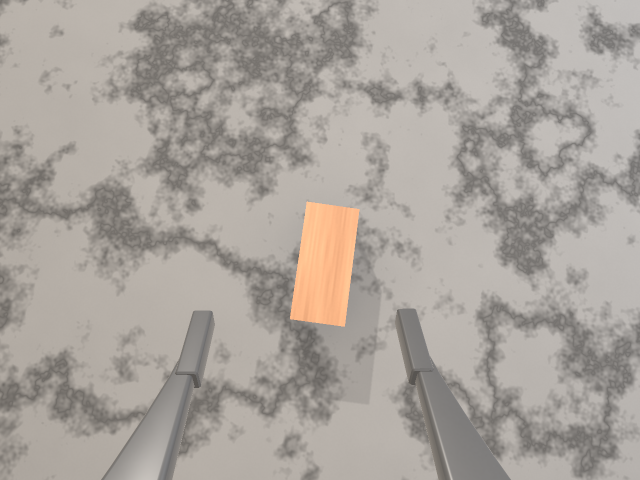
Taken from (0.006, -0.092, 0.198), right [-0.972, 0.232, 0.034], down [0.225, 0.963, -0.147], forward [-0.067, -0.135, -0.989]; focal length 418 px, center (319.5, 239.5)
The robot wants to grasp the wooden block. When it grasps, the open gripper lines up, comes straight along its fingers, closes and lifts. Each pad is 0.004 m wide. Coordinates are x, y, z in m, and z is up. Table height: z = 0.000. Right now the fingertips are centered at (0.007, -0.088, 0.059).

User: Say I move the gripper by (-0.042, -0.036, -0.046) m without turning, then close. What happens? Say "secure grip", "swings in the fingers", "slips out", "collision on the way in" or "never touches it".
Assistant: collision on the way in
